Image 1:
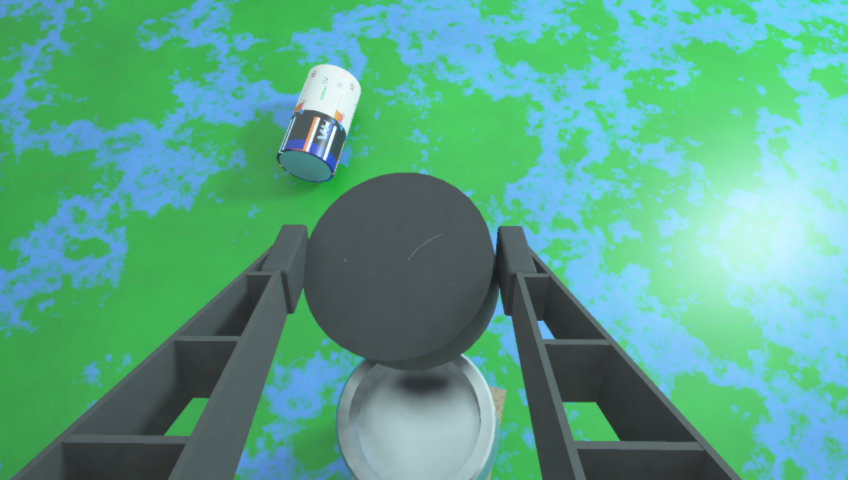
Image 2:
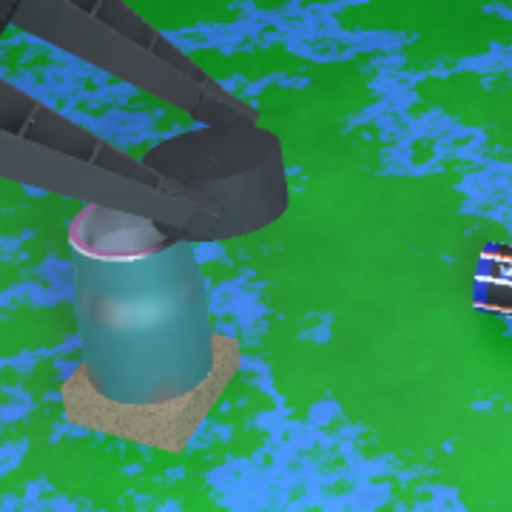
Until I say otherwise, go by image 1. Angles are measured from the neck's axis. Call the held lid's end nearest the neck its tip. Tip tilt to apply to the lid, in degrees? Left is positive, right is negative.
+7°
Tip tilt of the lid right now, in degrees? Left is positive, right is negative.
-7°
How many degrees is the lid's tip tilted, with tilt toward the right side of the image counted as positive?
7°
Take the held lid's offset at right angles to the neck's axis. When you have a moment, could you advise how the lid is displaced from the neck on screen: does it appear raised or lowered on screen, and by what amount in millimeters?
Raised, 40.8 mm
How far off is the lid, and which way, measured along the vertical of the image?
40.8 mm toward the top
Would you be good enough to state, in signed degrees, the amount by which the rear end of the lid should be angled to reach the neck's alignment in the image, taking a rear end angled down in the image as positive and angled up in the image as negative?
-6°
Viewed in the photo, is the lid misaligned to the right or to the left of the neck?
Right
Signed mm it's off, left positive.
-0.7 mm
